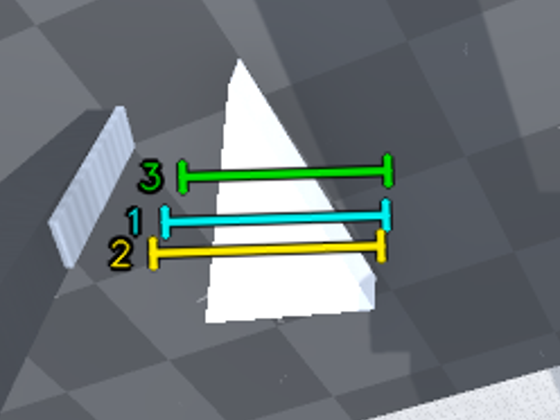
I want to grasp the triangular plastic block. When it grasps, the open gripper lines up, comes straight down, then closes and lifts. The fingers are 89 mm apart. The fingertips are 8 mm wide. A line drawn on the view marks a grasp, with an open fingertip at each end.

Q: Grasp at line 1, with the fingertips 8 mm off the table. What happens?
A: It's held firmly, and lifts cleanly.
